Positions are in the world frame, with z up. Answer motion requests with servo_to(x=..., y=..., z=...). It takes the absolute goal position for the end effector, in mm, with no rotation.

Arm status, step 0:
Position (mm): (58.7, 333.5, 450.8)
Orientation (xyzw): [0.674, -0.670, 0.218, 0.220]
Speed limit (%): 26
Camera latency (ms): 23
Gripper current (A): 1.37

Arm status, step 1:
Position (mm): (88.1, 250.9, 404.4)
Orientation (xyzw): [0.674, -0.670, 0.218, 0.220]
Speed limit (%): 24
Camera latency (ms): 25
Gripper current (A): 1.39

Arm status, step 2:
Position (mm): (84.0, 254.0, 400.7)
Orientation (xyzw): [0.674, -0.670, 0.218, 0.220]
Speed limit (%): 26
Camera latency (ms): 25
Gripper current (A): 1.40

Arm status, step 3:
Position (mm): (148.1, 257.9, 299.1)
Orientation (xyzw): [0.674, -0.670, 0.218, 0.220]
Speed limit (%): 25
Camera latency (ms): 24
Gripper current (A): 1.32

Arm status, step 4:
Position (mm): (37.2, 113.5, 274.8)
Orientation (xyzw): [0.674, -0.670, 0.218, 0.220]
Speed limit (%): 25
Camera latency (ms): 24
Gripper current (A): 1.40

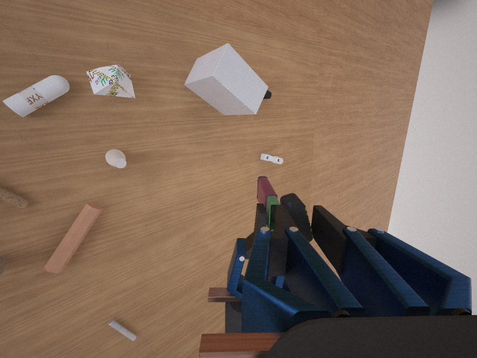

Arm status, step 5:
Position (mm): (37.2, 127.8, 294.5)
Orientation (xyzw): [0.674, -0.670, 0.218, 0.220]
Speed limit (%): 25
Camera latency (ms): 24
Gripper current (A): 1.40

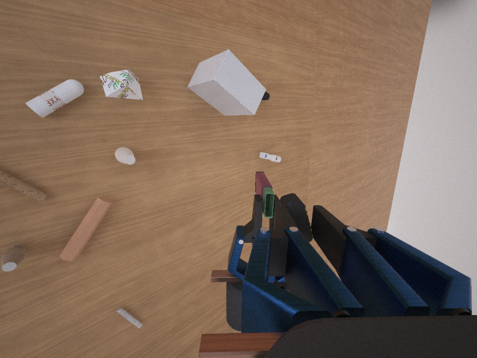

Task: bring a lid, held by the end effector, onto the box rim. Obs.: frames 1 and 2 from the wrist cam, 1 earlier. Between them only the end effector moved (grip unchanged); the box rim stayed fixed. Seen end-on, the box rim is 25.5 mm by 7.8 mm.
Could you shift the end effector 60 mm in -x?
servo_to(x=-22.8, y=127.8, z=294.5)
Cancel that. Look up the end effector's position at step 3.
(148.1, 257.9, 299.1)
